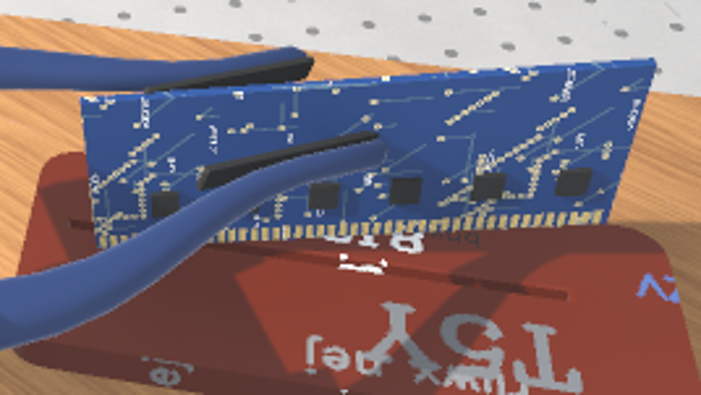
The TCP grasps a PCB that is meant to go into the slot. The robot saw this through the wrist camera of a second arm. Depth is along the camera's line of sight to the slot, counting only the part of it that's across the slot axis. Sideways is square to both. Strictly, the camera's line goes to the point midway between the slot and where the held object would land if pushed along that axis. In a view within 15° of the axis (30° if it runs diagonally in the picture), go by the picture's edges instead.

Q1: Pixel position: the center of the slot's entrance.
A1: (312,256)
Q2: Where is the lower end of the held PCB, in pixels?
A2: (343,233)
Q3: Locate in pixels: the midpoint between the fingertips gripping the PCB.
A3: (340,103)
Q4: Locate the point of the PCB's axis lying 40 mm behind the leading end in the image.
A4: (357,86)
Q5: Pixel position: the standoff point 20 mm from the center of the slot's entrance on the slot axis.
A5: (330,179)
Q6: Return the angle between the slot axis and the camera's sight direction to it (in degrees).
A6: 46°
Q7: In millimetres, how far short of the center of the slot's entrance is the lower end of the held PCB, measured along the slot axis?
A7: 6.5 mm
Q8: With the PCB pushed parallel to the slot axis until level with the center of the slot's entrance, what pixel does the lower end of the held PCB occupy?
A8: (337,257)
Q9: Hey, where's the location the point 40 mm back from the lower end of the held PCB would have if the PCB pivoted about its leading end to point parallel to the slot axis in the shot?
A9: (386,64)
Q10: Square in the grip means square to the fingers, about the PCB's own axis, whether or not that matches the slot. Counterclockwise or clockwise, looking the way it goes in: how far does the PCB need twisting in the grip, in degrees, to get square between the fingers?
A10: counterclockwise, 27 degrees
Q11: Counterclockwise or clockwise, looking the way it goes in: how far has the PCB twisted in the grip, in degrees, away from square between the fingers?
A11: clockwise, 27 degrees
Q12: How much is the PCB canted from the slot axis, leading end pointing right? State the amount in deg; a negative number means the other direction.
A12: +5
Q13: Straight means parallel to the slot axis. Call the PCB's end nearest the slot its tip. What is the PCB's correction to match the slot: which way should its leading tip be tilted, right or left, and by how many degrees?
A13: Left, 5 degrees
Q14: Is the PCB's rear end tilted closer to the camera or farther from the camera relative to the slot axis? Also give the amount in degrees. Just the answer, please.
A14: Closer, 10°
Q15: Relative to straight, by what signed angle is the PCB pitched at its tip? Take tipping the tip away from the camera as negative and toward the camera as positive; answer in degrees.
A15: -10°
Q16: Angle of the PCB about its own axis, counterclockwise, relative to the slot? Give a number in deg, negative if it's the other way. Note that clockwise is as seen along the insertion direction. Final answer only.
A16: +9
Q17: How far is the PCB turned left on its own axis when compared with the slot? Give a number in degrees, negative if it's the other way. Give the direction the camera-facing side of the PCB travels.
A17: -9
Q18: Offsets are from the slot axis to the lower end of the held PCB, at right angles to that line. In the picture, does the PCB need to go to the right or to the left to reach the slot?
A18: It needs to go to the left.
